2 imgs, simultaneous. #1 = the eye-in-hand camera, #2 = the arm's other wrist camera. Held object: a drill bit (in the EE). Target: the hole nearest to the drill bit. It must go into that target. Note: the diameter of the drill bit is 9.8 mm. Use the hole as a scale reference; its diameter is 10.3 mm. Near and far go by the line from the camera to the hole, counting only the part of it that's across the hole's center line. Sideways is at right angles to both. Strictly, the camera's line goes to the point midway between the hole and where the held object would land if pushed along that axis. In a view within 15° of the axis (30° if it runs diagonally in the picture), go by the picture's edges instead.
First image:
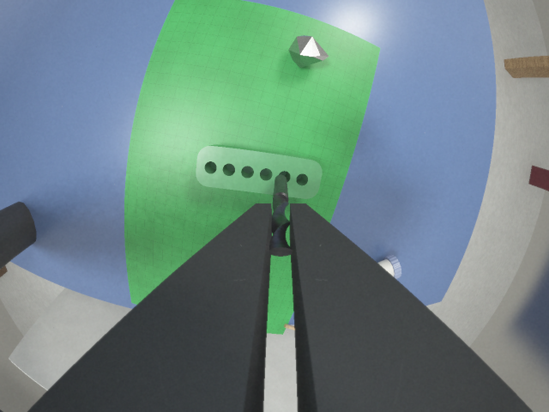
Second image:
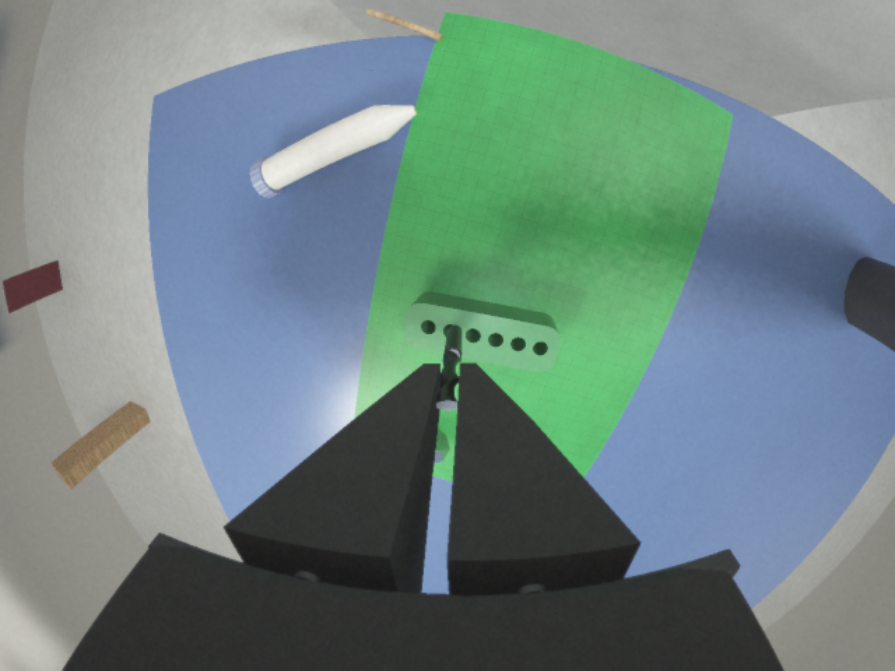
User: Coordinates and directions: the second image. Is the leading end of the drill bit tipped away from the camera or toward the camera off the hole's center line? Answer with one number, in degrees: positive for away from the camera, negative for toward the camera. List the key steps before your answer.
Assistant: If it were straight, the drill bit would be seen about 23° from end-on
It's seen about 17° from end-on
Its back end leans 23 - 17 = 6° toward the camera, so its leading end points away from the camera
Final answer: 6
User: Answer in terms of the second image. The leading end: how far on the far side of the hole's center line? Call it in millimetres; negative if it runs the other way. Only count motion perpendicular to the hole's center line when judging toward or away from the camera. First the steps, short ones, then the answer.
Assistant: The second image: leading end at (454, 331), hole at (450, 331)
The first image: leading end at (280, 180), hole at (284, 177)
Let g be the gap along the axis, d the offset away from the second image's camera, and s the offset to the right in the second image
s ≈ 2.7 mm
In the second image it looks -1.0 mm out along the axis: 0.39 g + 0.92 d - 0.01 s = -1.0
In the first image it looks 0.3 mm out along the axis: 0.23 g - 0.52 d - 0.82 s = 0.3
Solving: g = 4.4 mm, d = -2.9 mm
Final answer: -2.9
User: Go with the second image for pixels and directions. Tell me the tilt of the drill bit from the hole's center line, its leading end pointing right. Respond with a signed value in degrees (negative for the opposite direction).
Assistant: -5
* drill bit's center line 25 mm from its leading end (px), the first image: (280, 190)
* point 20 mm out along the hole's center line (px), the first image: (287, 182)
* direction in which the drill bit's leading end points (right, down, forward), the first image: [0.01, -0.38, 0.92]
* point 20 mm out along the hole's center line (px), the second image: (445, 343)
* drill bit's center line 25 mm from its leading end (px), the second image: (453, 344)
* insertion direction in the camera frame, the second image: [0.14, -0.37, 0.92]
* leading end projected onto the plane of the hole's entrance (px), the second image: (455, 329)
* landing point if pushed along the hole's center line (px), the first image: (280, 179)
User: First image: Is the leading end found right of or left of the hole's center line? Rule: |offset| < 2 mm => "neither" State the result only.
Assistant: left
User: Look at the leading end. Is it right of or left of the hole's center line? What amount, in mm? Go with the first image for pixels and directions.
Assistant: left, 3.6 mm
